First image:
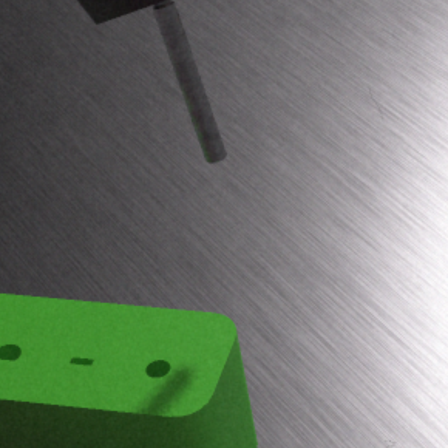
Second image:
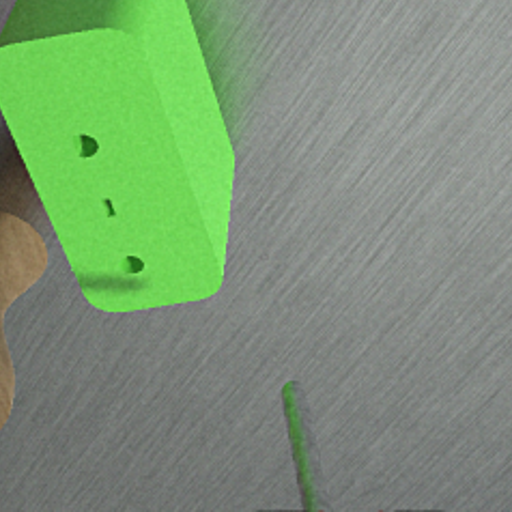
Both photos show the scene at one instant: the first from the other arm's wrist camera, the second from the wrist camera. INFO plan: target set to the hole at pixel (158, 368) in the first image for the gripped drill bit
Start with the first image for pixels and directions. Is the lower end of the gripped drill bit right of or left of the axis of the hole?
right

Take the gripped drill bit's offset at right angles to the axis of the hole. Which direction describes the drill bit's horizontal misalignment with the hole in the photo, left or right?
Right

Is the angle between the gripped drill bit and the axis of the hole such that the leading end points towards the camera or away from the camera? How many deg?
18° towards

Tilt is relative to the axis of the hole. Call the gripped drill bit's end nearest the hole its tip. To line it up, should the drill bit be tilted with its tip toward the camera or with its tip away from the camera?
Tilt it 18° with its tip away from the camera.

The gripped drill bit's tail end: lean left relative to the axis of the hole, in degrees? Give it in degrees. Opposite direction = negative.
8

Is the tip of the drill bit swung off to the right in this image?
Yes.

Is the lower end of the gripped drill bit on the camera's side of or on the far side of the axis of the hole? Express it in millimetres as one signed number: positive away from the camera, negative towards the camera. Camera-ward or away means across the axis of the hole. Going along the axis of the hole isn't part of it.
24.0

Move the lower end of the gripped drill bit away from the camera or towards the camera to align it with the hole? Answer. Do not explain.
towards
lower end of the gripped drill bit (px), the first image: (217, 159)
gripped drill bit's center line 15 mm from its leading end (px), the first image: (190, 84)
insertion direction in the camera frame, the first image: [0.06, 0.78, 0.63]
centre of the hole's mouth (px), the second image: (131, 264)
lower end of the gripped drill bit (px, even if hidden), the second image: (292, 390)
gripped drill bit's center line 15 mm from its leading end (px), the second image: (307, 460)
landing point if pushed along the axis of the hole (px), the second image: (295, 262)
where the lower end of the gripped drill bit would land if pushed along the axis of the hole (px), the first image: (235, 264)
